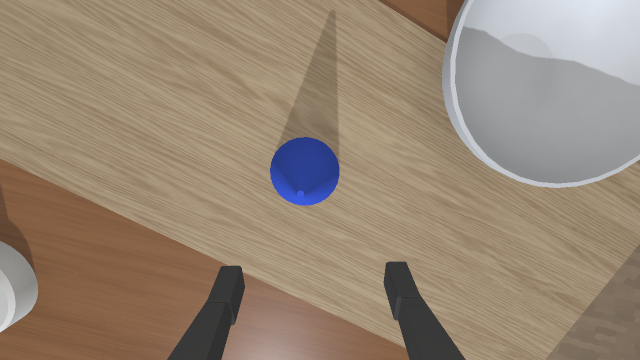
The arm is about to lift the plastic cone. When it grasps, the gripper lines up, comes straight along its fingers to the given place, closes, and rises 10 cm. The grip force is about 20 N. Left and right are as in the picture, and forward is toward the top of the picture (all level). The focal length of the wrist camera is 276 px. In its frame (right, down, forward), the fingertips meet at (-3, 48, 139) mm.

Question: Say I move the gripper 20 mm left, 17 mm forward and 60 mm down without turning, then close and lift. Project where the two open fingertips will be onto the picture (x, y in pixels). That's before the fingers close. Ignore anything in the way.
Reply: (235, 208) and (336, 205)

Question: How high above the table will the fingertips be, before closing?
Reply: 48 mm

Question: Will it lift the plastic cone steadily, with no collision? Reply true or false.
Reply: false
